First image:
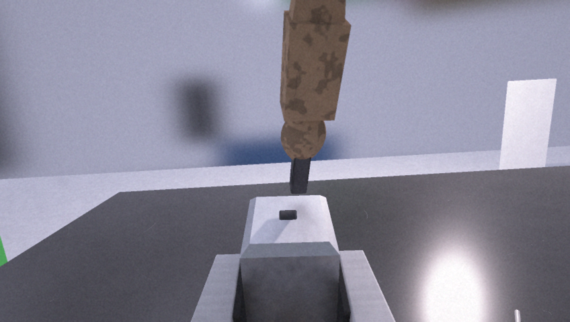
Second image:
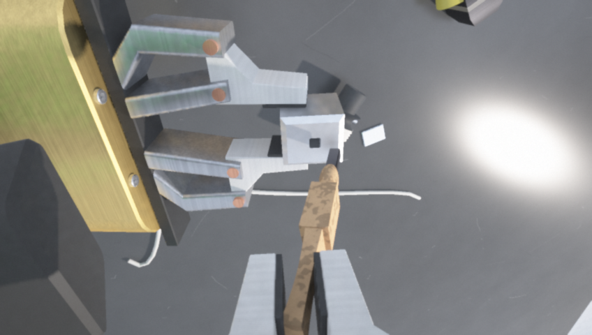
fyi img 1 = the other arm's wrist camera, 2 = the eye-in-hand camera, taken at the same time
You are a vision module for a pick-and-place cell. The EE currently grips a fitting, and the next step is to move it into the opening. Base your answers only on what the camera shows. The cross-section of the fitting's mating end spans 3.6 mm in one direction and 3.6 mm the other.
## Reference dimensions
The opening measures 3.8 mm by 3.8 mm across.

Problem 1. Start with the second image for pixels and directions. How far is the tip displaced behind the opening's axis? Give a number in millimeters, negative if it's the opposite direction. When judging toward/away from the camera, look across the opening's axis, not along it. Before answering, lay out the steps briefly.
The second image: tip at (335, 152), opening at (314, 143)
The first image: tip at (297, 188), opening at (287, 214)
Let g be the gap along the axis, d the offset away from the second image's camera, and s the offset to the right in the second image
s ≈ 6.0 mm
In the second image it looks 4.3 mm out along the axis: 0.5 g + 0.86 d - 0.05 s = 4.3
In the first image it looks 5.9 mm out along the axis: 0.83 g + 0.1 d + 0.54 s = 5.9
Solving: g = 2.8 mm, d = 3.7 mm
Answer: 3.7

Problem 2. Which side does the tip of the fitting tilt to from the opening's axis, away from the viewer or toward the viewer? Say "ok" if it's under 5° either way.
ok

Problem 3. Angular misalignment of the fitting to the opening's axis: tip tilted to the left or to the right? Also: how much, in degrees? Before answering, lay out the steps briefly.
Tip at (335, 152)
50 mm back along its center line: (305, 284)
If it were straight, that would be at (367, 276)
The difference has a component of 63.1 px to the left
At about 4.64 px/mm, that's 63.1 / 4.64 = 13.6 mm
Its tail end leans asin(13.6 / 50) = 16° that way, so its tip points to the right
Answer: Right, 16°
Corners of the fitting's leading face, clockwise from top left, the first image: (288, 183), (304, 182), (306, 193), (291, 194)
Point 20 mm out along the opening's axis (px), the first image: (285, 126)
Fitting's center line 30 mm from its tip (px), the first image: (311, 62)
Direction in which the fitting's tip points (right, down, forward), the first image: [-0.06, 0.77, 0.64]
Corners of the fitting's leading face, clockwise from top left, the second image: (329, 148), (340, 148), (341, 156), (330, 156)
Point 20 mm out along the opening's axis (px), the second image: (320, 177)
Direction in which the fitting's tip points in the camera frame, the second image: [0.22, -0.62, 0.75]
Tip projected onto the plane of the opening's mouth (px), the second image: (334, 148)
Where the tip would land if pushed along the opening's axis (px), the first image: (297, 198)
